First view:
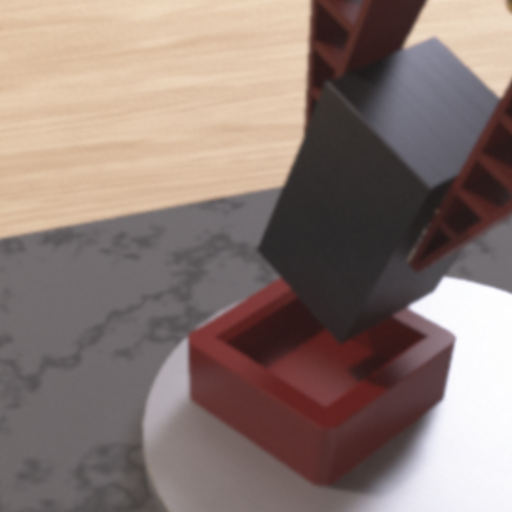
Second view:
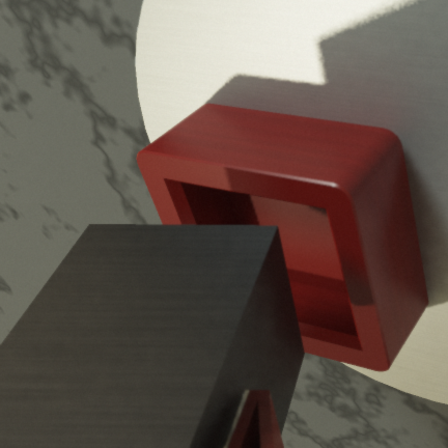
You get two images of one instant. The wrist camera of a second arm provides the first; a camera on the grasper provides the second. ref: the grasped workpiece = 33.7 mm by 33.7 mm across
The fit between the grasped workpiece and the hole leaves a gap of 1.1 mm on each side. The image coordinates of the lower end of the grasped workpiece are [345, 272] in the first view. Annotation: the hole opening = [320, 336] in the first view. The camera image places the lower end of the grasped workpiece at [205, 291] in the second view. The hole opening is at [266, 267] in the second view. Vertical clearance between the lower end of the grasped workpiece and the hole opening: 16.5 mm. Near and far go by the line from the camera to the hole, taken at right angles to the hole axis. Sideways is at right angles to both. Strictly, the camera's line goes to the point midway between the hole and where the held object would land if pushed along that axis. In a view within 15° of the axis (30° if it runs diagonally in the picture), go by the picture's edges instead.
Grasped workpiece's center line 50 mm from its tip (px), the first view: [424, 125]
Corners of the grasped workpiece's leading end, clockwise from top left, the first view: [256, 250], [350, 204], [434, 293], [339, 345]
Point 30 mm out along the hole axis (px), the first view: [329, 240]
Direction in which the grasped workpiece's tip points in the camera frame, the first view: [-0.16, 0.46, 0.87]
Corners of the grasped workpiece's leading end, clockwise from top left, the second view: [90, 222], [278, 224], [305, 352], [141, 350]
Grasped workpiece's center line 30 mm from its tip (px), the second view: [141, 425]
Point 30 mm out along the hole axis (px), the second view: [170, 372]
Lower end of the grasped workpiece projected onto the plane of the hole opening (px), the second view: [256, 238]
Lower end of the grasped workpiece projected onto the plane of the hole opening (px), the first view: [340, 323]
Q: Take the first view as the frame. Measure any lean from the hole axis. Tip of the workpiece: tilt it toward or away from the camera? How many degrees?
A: Toward, 13°
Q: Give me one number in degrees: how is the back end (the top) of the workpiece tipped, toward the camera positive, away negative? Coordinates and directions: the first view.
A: +13°
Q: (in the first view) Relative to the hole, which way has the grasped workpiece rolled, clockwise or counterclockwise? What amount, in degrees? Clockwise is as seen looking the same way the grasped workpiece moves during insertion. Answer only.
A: Clockwise, 4 deg
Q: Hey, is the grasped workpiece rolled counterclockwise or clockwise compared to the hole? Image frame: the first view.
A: Clockwise
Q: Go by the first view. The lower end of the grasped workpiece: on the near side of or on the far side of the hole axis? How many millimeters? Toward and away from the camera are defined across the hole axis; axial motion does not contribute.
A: Far side, 6 mm
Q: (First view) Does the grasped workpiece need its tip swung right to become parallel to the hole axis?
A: Yes
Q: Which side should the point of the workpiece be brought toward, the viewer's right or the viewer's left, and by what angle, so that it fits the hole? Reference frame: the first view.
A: The viewer's right, 15°
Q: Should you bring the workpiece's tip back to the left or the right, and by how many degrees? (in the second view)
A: The right, 15°
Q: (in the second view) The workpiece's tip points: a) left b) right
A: a
